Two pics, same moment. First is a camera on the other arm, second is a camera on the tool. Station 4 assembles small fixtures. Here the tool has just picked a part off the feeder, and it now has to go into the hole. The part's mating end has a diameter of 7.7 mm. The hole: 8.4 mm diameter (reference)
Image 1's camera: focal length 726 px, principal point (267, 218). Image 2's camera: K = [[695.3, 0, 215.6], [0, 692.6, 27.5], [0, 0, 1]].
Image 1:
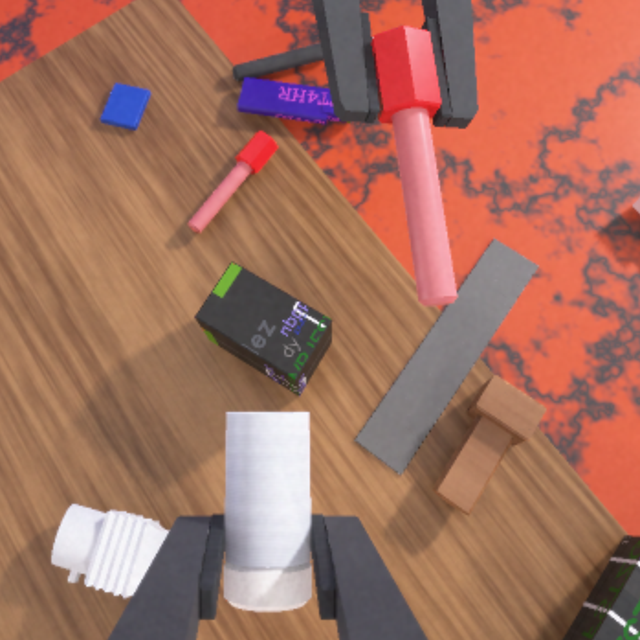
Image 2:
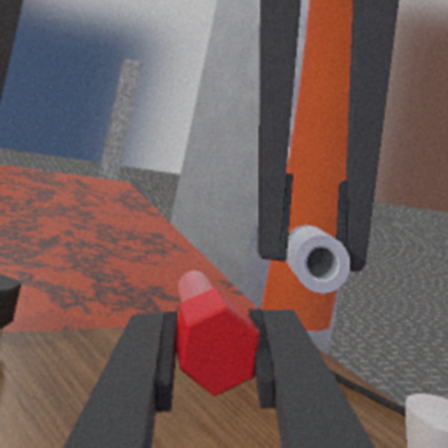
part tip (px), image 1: (438, 304)
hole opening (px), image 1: (267, 412)
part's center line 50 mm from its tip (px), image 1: (403, 74)
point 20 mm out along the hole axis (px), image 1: (267, 303)
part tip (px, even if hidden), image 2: (193, 286)
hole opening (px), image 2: (322, 263)
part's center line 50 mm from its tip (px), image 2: (215, 338)
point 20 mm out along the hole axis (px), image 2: (335, 275)
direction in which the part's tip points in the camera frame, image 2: [-0.11, 0.18, 0.98]
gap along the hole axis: 2.08 cm
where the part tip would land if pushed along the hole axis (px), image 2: (195, 273)
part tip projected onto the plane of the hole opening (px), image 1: (444, 411)
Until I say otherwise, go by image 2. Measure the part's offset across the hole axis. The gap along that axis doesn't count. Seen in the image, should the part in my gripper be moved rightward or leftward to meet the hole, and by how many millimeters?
Rightward, 34.9 mm
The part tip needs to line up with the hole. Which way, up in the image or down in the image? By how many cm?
up, 0.24 cm
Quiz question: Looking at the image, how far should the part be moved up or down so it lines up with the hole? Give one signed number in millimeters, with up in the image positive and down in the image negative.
+2.4 mm
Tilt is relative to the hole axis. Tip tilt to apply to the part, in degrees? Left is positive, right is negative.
-6°
